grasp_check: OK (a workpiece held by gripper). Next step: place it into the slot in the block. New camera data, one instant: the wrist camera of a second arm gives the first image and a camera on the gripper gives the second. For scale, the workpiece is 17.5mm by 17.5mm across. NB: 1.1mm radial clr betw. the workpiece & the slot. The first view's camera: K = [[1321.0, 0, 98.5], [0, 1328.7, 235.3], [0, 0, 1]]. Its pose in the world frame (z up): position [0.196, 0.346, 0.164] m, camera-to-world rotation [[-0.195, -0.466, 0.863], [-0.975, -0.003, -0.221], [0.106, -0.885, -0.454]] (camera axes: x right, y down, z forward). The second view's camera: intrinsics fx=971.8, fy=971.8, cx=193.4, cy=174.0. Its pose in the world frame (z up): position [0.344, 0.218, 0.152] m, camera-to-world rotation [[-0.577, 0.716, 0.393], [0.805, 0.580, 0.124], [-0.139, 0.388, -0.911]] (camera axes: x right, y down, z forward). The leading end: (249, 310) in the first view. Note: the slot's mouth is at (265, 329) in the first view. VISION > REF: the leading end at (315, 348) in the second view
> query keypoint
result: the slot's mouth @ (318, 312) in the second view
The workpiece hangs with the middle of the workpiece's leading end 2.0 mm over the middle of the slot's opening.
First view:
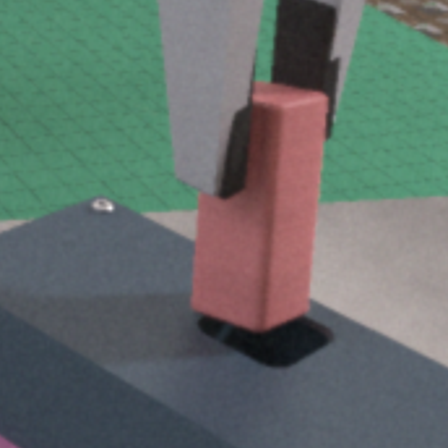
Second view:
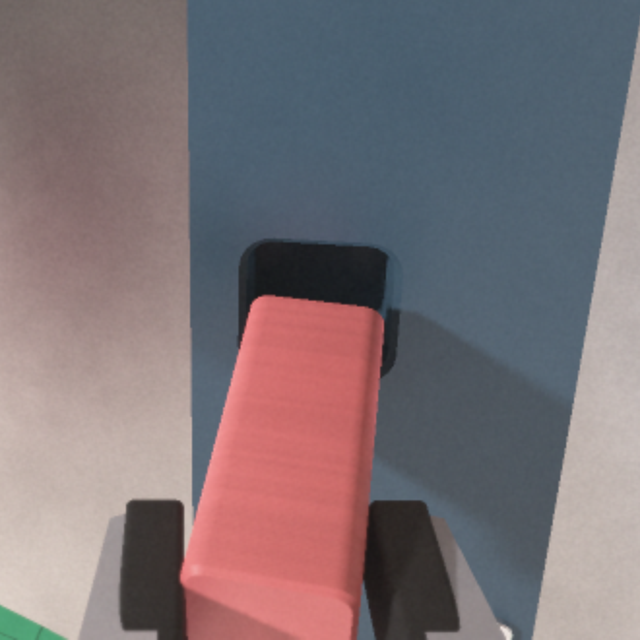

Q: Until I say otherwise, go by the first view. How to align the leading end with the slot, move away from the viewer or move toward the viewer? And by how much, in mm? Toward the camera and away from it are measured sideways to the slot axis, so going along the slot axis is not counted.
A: Toward, 2 mm

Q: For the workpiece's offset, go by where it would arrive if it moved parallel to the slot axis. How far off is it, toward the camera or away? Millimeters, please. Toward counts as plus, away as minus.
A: -2 mm
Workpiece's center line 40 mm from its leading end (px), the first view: (265, 105)
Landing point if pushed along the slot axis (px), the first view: (247, 319)

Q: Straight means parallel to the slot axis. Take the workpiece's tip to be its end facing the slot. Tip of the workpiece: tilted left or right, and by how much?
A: Right by 6°

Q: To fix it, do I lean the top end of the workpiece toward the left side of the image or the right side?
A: Right side
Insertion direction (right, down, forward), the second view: [0.14, -0.39, 0.91]
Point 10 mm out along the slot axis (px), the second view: (316, 353)
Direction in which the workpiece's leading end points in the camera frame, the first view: [-0.04, 0.95, 0.30]
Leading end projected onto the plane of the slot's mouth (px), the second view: (315, 340)

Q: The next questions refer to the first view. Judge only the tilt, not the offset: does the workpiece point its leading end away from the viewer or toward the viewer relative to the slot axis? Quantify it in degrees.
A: Toward, 9 deg

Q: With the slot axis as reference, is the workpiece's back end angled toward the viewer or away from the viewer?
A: Away

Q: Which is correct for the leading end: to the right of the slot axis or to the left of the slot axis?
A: Left

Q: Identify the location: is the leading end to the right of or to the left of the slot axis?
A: Left
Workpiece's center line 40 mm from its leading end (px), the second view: (270, 614)
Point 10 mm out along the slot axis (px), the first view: (274, 284)

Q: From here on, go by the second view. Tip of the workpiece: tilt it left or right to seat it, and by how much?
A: Left by 5°

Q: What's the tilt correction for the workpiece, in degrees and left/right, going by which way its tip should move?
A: 5° left
